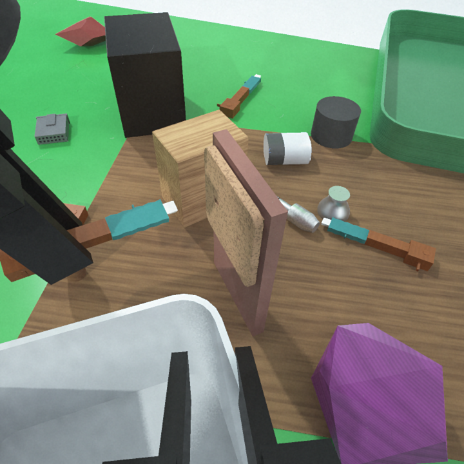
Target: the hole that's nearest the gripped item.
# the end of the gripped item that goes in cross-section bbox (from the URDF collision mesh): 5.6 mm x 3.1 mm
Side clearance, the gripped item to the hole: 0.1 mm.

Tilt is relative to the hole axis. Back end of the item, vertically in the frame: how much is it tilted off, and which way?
1.6°, down
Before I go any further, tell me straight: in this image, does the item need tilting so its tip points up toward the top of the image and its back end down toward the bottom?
No
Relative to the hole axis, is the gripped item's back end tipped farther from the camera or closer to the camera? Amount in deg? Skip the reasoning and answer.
3.3° closer
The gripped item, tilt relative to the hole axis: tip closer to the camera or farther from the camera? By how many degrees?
3.3° farther
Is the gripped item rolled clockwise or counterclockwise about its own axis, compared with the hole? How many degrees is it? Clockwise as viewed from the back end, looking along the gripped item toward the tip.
Unclear from this view: probably between 38.0° clockwise and 1.0° counterclockwise. I'd look again from closer, or from another side.
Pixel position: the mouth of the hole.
[216, 201]
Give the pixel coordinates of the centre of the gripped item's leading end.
[175, 207]
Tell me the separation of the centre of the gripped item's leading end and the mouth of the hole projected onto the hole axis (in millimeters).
18.8
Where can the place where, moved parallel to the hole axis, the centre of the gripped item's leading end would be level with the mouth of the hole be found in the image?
[212, 195]
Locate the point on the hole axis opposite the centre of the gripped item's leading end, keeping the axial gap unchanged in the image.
[178, 213]
